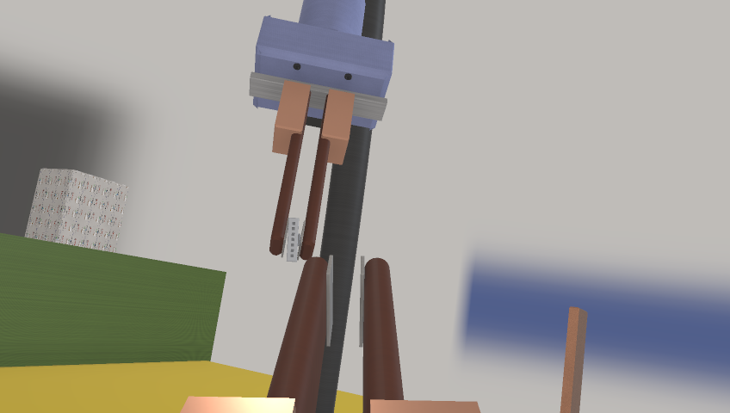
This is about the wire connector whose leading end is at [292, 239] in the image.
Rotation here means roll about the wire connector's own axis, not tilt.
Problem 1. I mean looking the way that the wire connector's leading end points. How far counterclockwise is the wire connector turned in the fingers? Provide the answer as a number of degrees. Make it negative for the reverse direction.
-7

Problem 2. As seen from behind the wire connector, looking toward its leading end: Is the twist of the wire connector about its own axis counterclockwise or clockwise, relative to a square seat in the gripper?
Clockwise

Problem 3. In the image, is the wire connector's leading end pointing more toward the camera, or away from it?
Toward

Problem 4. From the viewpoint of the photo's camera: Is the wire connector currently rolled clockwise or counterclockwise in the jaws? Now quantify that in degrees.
Counterclockwise, 7 degrees

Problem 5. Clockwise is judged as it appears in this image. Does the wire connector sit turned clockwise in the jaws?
No
